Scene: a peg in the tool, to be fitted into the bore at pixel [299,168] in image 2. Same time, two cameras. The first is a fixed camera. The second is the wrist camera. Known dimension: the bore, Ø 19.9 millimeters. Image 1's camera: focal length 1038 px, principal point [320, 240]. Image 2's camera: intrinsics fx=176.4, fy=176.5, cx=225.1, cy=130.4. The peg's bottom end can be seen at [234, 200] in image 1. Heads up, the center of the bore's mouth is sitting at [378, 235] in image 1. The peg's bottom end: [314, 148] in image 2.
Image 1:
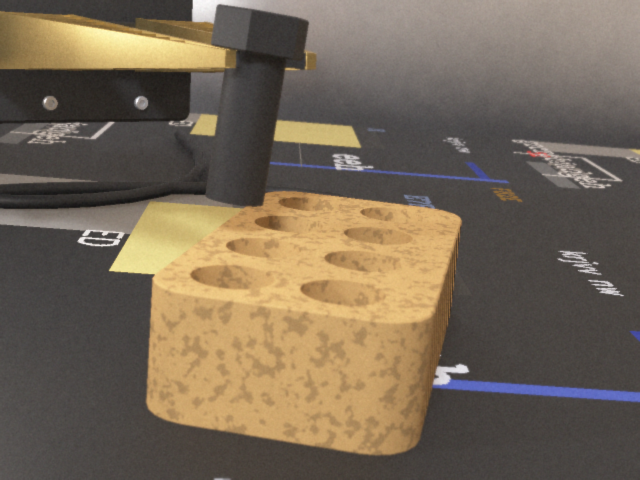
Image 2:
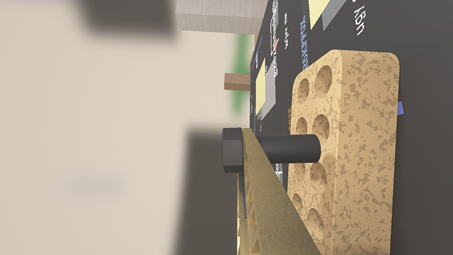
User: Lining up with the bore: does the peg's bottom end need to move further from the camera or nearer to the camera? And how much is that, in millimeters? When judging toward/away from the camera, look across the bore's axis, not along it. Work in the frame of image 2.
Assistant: further, 40.5 mm
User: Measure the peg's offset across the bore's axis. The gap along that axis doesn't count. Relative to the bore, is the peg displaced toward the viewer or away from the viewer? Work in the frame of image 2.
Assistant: Toward the viewer
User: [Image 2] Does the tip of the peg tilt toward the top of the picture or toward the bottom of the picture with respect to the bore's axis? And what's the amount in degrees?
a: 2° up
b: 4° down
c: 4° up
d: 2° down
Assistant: c
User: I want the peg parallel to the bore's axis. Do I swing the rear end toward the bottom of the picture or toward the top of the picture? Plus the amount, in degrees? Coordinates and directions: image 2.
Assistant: up, 4°
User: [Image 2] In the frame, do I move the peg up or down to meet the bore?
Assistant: down
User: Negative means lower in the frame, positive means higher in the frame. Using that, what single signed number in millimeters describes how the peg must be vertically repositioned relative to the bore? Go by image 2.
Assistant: -13.4 mm
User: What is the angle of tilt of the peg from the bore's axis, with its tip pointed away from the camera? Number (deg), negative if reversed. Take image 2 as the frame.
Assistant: -5
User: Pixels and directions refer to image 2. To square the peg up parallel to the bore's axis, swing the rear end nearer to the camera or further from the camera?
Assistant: nearer
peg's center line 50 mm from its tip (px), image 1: [263, 15]
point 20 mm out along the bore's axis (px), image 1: [385, 166]
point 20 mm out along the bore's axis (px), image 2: [273, 167]
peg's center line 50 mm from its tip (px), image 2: [224, 150]
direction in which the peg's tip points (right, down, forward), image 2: [1.00, -0.03, -0.05]
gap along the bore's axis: 9.2 mm
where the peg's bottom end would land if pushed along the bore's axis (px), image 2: [330, 149]
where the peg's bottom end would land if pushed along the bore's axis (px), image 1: [232, 233]
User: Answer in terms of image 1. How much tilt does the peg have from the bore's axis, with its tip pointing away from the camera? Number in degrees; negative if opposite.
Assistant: -4
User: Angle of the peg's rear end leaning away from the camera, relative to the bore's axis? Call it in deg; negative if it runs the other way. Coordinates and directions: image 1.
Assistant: 4
